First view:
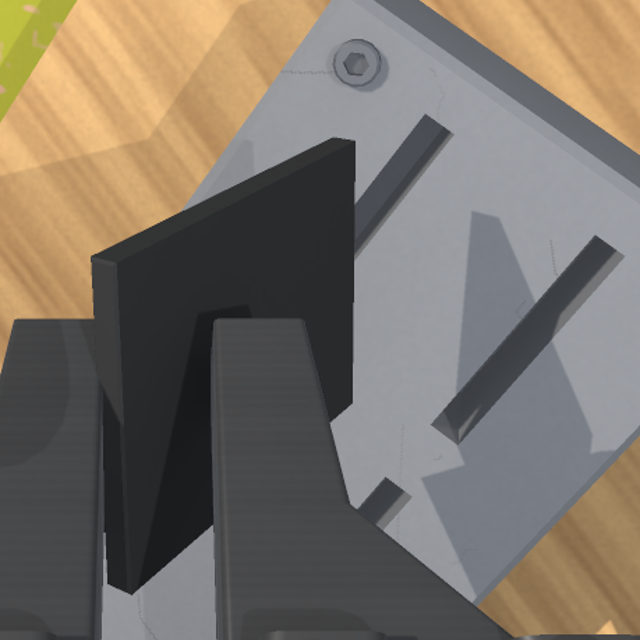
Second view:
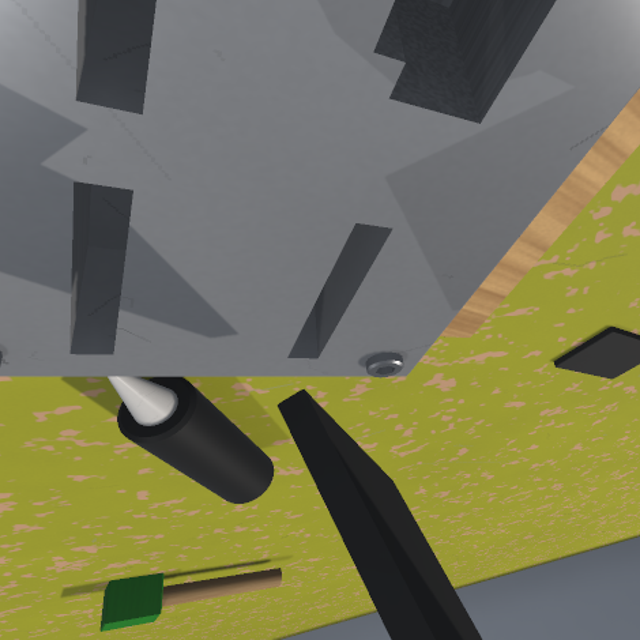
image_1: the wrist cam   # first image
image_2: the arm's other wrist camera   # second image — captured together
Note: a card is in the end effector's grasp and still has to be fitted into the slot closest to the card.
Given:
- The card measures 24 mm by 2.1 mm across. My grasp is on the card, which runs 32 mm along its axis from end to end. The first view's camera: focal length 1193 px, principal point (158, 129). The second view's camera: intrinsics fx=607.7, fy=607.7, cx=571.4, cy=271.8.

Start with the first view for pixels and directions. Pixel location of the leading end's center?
(344, 272)
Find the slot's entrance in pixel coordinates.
(361, 224)
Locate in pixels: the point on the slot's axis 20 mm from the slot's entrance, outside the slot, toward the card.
(335, 293)
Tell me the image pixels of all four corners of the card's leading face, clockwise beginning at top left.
(334, 136), (356, 139), (353, 402), (332, 396)
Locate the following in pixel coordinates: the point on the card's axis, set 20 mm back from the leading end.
(213, 362)
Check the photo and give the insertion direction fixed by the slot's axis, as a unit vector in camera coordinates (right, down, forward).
[0.26, -0.21, 0.94]
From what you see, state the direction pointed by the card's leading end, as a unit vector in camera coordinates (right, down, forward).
[0.60, -0.23, 0.77]
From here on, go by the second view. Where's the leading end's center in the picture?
(345, 448)
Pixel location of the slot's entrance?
(334, 300)
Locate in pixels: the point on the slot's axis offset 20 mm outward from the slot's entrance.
(349, 497)
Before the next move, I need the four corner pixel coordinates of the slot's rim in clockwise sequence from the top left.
(355, 222), (393, 228), (318, 358), (287, 358)
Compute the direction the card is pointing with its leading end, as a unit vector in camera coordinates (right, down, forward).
[-0.60, -0.65, 0.47]
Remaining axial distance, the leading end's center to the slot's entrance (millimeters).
15.5 mm
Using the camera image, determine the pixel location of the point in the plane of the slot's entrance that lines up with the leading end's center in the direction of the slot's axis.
(333, 302)
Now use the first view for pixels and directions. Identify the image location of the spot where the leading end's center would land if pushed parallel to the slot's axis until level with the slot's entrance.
(362, 222)
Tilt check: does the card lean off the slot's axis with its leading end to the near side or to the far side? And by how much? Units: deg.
10.1 degrees to the near side
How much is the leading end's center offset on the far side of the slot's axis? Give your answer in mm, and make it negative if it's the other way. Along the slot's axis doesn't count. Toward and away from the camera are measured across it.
-0.3
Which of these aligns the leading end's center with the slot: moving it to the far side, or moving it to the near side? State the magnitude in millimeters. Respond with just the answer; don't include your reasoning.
0.3 mm to the far side
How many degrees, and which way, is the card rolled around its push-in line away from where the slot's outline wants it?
34.0° counterclockwise.
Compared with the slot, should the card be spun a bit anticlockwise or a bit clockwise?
clockwise
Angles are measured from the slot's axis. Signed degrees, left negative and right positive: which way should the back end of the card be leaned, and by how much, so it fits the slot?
+19.2°
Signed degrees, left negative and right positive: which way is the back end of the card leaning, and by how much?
-19.2°
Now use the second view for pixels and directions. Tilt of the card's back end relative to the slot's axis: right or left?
right
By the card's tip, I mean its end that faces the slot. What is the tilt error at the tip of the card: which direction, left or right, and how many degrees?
Left, 19.4°
